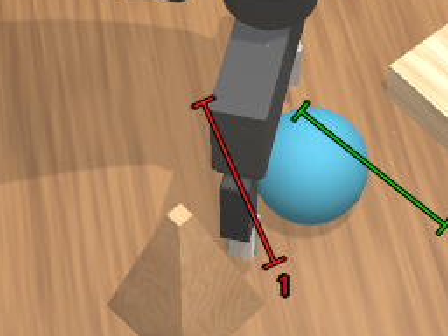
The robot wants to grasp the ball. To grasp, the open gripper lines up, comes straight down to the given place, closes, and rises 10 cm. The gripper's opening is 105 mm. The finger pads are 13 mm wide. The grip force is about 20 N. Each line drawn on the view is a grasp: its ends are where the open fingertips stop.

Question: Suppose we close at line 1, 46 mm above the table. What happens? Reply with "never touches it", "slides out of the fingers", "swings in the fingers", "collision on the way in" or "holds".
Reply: never touches it
